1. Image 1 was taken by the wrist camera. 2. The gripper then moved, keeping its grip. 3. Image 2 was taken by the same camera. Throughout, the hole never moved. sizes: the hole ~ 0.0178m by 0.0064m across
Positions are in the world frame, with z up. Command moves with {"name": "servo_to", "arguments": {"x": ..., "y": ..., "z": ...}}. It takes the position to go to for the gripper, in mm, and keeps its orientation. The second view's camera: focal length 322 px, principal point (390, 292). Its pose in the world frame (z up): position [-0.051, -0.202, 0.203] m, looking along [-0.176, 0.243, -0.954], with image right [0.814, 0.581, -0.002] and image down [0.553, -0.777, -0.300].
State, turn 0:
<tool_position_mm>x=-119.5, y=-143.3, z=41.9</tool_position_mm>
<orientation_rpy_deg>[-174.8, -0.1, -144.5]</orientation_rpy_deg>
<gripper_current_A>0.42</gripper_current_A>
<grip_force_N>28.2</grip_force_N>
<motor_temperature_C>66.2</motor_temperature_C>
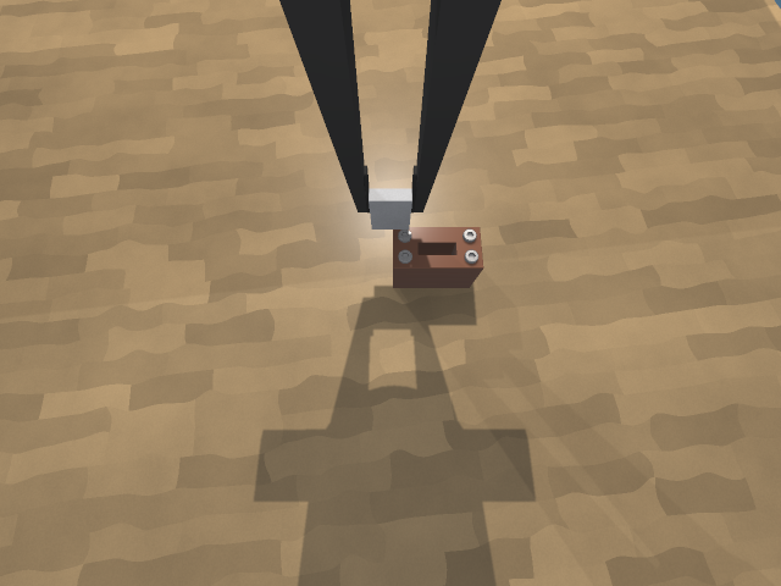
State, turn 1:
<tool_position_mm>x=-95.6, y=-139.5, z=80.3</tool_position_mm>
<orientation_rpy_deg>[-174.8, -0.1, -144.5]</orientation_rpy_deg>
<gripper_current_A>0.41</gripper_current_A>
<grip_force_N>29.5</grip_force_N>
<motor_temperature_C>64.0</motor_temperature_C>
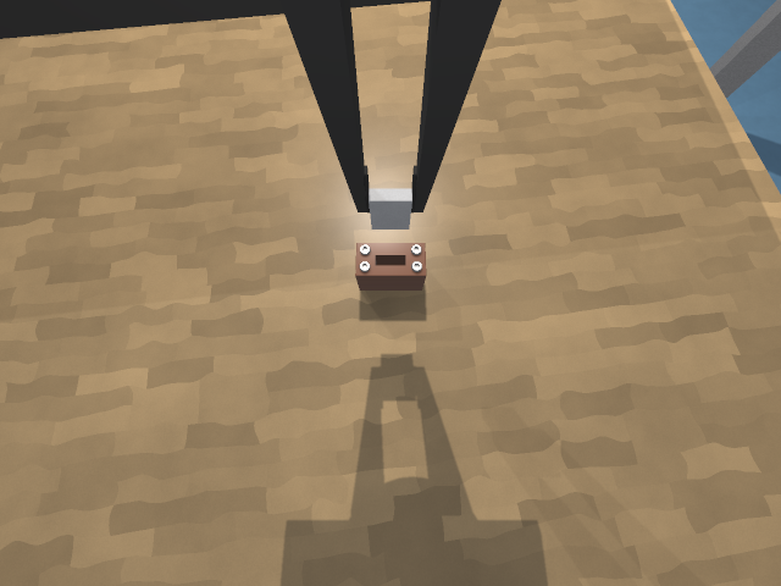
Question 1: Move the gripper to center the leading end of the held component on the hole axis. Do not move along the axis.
{"name": "servo_to", "arguments": {"x": -95.6, "y": -139.5, "z": 80.3}}
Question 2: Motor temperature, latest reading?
64.0 C
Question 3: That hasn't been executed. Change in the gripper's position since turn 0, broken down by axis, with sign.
x=23.9, y=3.8, z=38.4
